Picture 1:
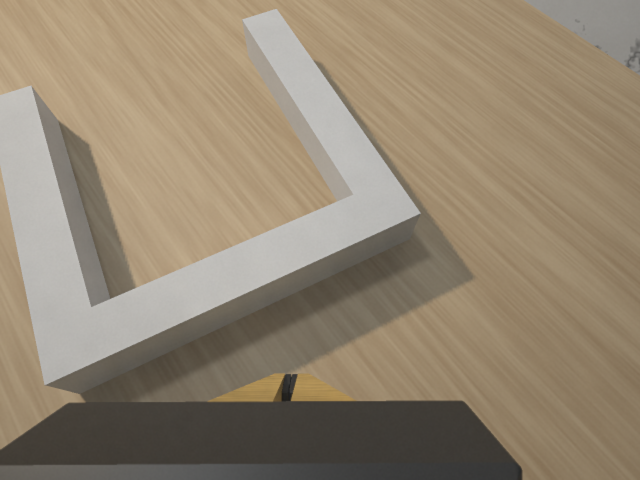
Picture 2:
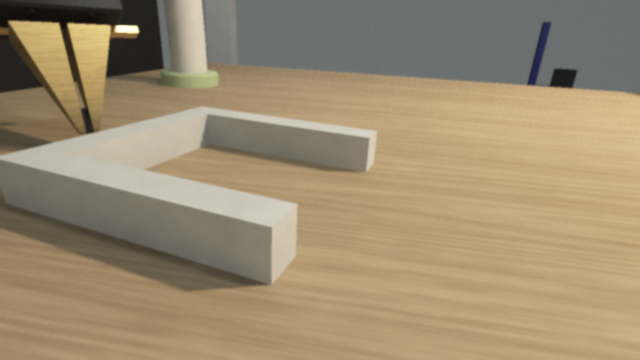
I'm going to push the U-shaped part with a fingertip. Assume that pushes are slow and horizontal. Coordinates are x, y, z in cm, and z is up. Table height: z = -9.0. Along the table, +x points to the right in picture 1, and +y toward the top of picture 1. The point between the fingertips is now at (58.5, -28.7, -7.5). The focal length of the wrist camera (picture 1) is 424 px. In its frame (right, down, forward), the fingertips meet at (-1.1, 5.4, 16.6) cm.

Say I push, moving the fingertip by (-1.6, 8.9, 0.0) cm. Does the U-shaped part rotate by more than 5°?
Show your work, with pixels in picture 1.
The push goes from (291, 379) to (264, 188).
In picture 1, it goes mostly up.
The center of mass is at (207, 195).
The push's line passes right of the center of mass.
Pushing up, right of the center of mass, turns it counterclockwise.
Answer: Yes.

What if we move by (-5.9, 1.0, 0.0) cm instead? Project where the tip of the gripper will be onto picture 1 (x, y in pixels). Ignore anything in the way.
(145, 353)

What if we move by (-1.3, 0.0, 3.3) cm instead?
(245, 362)

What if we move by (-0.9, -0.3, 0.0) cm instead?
(268, 387)

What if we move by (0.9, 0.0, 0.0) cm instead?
(315, 379)

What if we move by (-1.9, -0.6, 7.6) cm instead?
(186, 351)

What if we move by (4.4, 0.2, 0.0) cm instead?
(404, 373)
